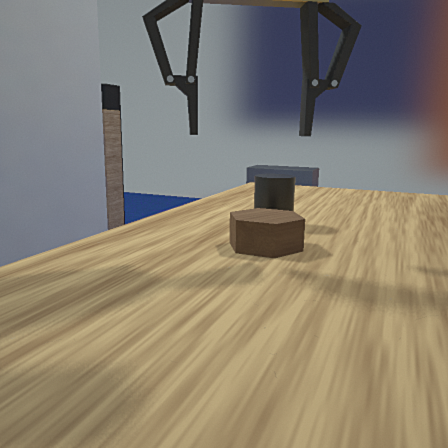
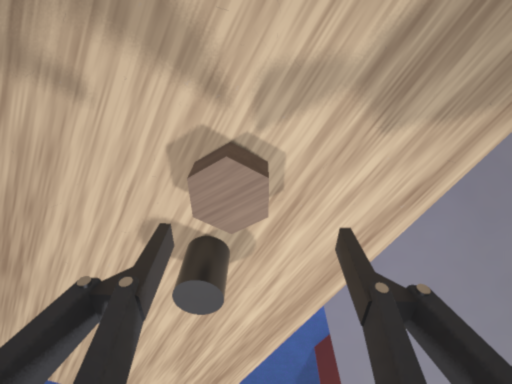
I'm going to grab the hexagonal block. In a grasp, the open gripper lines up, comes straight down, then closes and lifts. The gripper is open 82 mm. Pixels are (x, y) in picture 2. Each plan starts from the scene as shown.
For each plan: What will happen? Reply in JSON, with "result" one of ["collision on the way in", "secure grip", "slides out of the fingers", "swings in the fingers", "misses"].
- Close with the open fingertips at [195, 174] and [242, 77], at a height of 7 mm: {"result": "collision on the way in"}
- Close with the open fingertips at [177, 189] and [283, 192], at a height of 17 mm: {"result": "secure grip"}
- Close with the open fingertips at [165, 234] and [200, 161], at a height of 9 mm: {"result": "collision on the way in"}
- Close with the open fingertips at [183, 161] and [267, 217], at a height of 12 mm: {"result": "secure grip"}
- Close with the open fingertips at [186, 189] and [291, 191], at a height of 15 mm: {"result": "secure grip"}
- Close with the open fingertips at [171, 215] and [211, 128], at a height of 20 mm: {"result": "slides out of the fingers"}
